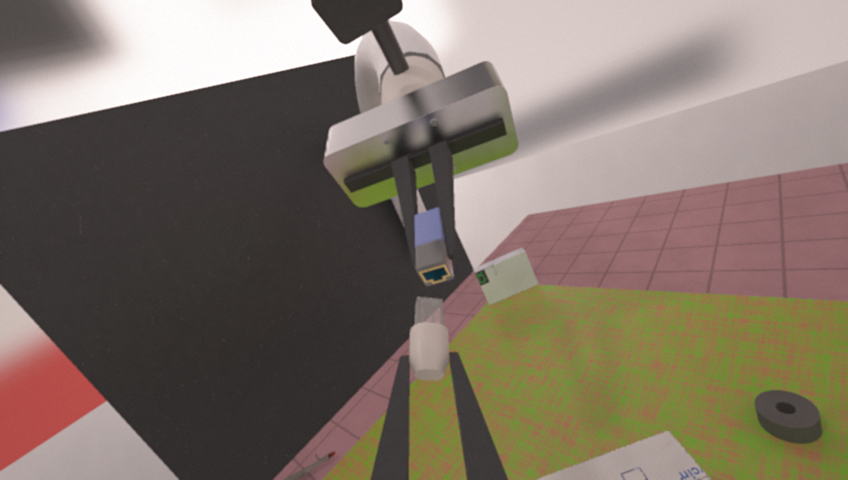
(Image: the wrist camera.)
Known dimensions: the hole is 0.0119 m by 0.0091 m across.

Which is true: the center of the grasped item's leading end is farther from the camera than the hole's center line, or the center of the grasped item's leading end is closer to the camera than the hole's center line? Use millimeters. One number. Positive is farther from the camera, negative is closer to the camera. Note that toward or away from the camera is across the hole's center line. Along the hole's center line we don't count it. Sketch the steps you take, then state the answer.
Leading end at [428, 302], hole at [435, 273]
Gap along the axis ≈ 18.6 mm
Pushed straight in, it lands at [427, 271]
Its miss has a component of 2.8 px closer to the camera
Scale that way ≈ 1.33 px/mm
Offset = 2.8 / 1.33 = 2.1 mm
So: -2.1
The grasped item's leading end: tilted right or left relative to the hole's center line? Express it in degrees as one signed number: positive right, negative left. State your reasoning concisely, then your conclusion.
Leading end at [428, 302]
30 mm back along its center line: [429, 364]
If it were straight, that would be at [432, 363]
The difference has a component of 3.2 px left
At about 2.53 px/mm, that's 3.2 / 2.53 = 1.3 mm
Its rear end leans asin(1.3 / 30) = 2° that way, so its leading end points right
So: +2
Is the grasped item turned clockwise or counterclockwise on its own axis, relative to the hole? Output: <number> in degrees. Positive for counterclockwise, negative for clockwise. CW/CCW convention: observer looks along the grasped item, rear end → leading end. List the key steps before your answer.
Across its leading end, its midline runs from [416, 301] to [441, 303]
Matched to the hole, that would run from [417, 304] to [440, 299]
So it's rolled about 30° clockwise
So: -30
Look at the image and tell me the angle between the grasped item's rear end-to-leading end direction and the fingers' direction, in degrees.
26°
